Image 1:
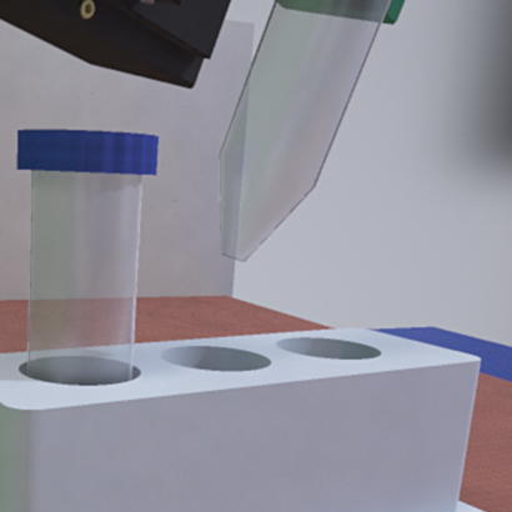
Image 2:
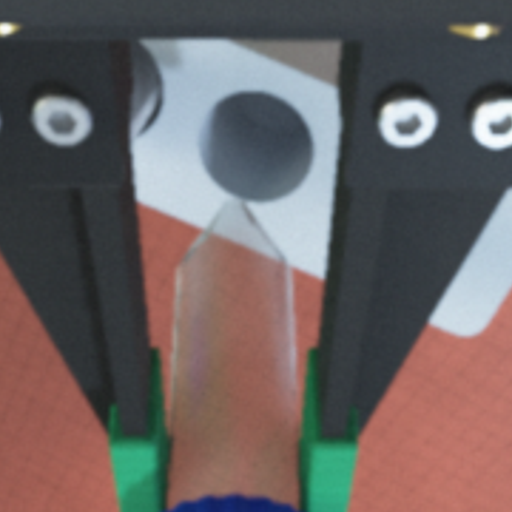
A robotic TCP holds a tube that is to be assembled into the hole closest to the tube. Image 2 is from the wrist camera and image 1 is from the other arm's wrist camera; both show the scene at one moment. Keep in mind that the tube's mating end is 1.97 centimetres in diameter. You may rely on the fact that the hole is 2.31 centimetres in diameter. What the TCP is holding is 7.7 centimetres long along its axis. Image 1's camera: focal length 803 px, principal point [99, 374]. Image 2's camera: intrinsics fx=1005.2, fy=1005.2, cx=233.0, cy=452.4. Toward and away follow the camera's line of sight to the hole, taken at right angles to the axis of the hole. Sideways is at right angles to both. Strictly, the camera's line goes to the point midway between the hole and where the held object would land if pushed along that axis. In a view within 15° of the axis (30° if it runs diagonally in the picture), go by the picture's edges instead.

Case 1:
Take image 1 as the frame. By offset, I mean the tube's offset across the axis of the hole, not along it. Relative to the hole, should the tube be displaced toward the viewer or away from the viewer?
Away from the viewer
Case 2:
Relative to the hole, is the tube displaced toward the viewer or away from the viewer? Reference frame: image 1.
Toward the viewer
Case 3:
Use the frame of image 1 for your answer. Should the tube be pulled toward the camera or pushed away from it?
pushed
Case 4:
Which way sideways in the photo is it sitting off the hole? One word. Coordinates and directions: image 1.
right
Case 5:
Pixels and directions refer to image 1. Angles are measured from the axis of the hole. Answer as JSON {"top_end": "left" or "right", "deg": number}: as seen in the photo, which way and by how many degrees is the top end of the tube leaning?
{"top_end": "right", "deg": 16.7}
